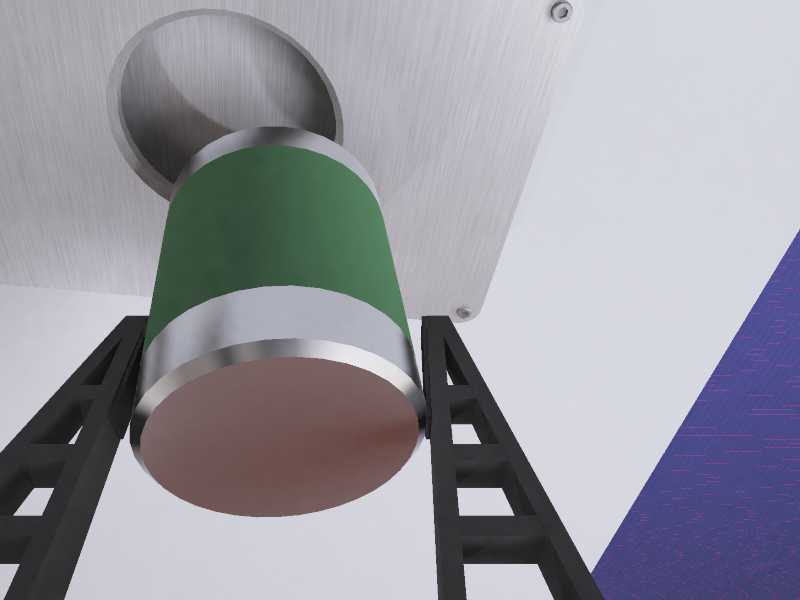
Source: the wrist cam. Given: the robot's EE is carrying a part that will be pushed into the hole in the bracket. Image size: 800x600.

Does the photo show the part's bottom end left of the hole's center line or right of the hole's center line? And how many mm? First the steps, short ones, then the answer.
Leading end at [277, 215], hole at [228, 128]
Gap along the axis ≈ 11.7 mm
Pushed straight in, it lands at [281, 190]
Its miss has a component of 65.5 px right
Scale that way ≈ 3.97 px/mm
Offset = 65.5 / 3.97 = 16.5 mm
So: 16.5 mm right

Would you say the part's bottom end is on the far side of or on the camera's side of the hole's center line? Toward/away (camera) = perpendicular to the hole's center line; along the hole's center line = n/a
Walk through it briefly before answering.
Leading end at [277, 215], hole at [228, 128]
Gap along the axis ≈ 11.7 mm
Pushed straight in, it lands at [281, 190]
Its miss has a component of 45.7 px away from the camera
Scale that way ≈ 3.31 px/mm
Offset = 45.7 / 3.31 = 13.8 mm
So: far side

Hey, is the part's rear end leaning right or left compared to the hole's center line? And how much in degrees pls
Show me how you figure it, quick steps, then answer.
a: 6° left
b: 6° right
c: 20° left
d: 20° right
Leading end at [277, 215]
50 mm back along its center line: [282, 362]
If it were straight, that would be at [255, 362]
The difference has a component of 26.3 px right
At about 5.06 px/mm, that's 26.3 / 5.06 = 5.2 mm
Its rear end leans asin(5.2 / 50) = 6° that way, so its leading end points left
So: b

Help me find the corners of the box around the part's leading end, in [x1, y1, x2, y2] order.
[179, 130, 371, 285]

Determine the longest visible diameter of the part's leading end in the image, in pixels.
192

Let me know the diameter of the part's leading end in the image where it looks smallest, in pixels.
155

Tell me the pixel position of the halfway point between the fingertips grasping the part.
[289, 327]

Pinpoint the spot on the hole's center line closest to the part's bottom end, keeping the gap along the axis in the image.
[220, 153]

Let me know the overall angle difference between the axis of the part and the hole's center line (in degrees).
6
